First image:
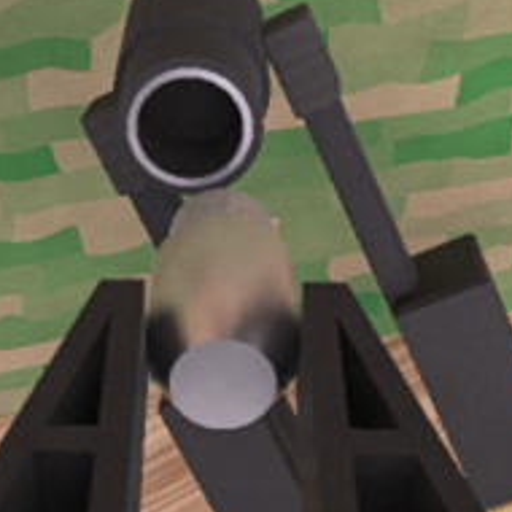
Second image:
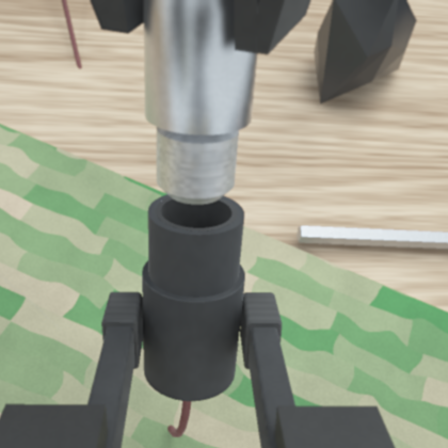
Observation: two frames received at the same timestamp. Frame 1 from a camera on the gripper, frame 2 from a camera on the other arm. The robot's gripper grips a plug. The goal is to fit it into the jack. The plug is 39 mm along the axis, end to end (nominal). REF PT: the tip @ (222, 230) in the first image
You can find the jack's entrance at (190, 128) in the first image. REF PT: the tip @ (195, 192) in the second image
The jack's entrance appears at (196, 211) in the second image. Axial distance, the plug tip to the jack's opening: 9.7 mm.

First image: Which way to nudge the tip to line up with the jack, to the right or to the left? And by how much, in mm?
4.8 mm left
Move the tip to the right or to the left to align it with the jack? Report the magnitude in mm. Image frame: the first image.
4.8 mm left
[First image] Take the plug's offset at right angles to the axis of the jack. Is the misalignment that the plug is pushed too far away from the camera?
Yes
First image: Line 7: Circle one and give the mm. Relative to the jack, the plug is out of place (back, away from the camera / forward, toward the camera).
Back, away from the camera, 10.7 mm
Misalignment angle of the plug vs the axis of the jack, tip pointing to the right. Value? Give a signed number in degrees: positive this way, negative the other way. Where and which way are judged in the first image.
0
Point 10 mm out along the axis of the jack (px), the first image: (188, 157)
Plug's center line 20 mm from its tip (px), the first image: (222, 302)
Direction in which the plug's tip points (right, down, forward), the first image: [0.00, -0.53, 0.85]
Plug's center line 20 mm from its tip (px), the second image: (199, 79)
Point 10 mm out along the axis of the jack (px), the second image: (198, 166)
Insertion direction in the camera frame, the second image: [-0.04, 0.80, 0.60]
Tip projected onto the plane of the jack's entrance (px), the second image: (193, 238)
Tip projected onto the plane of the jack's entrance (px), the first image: (222, 200)
